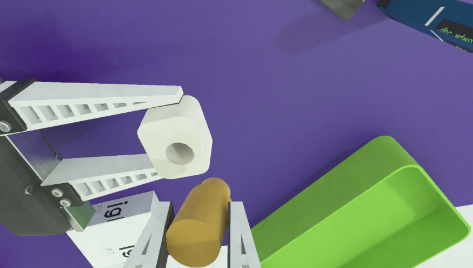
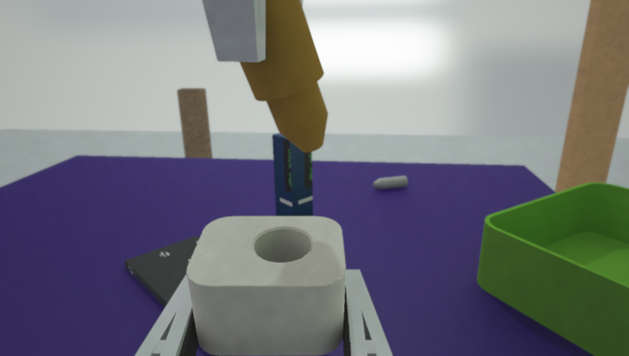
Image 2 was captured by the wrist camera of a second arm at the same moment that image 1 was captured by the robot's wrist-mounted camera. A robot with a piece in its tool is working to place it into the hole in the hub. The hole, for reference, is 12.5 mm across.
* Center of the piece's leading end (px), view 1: [218, 184]
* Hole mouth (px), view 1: [179, 154]
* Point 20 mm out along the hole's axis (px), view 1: [170, 187]
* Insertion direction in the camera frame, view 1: [0.01, -0.57, 0.82]
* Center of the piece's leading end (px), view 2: [312, 146]
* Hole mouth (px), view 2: [282, 243]
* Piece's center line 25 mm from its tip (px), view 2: [273, 43]
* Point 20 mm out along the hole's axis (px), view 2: [279, 158]
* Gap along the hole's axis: 15.7 mm
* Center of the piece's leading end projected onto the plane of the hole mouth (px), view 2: [312, 204]
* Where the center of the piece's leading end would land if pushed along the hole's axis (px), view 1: [220, 158]
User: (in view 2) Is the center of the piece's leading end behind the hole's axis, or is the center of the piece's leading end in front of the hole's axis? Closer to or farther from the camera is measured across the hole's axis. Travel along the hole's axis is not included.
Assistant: Behind
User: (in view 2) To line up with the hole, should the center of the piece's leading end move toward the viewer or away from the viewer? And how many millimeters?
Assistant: Toward, 16.5 mm
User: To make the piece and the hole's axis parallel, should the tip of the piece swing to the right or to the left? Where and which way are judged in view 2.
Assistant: Left
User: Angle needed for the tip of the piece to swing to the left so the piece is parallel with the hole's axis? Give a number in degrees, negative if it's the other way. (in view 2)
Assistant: 19
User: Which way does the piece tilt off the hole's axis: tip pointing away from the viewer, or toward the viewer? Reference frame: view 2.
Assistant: Away
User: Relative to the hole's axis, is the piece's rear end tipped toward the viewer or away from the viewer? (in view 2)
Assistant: Toward
